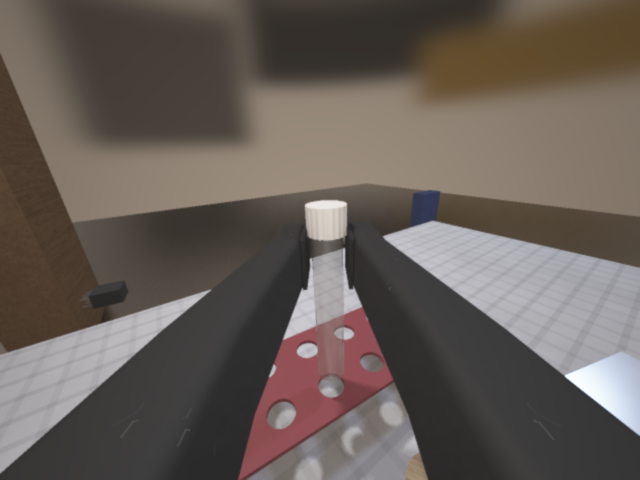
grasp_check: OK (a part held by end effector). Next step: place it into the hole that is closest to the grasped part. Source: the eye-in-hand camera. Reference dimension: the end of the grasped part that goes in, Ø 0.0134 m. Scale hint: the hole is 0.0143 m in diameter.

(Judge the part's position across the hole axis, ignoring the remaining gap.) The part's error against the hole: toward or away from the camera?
Toward
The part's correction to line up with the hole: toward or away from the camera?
Away
